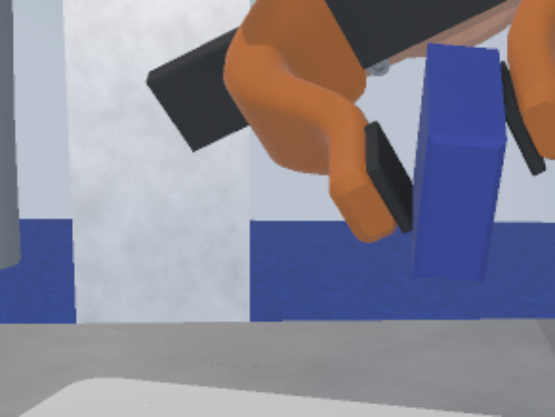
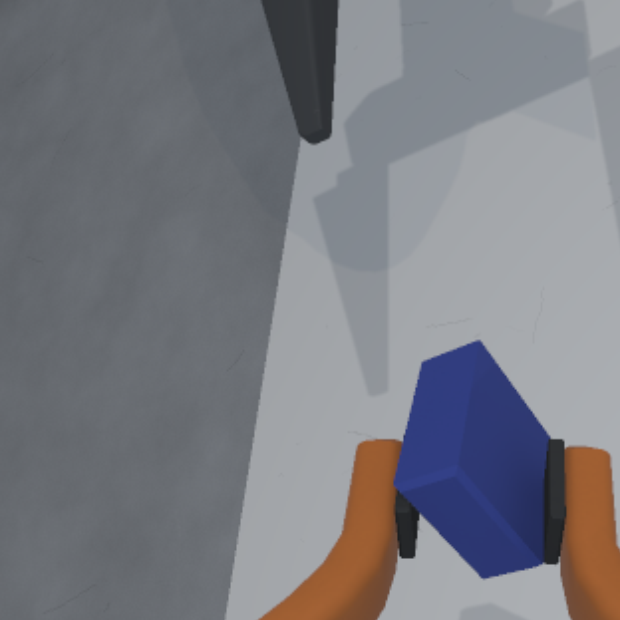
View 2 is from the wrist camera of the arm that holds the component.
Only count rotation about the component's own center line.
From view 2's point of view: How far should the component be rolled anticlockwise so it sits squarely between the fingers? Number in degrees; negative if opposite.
-31

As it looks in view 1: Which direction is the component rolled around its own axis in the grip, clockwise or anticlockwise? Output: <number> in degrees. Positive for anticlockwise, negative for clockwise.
-31

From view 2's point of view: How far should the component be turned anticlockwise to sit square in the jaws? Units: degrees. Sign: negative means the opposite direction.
-31

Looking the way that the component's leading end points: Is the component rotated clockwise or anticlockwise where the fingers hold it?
Anticlockwise
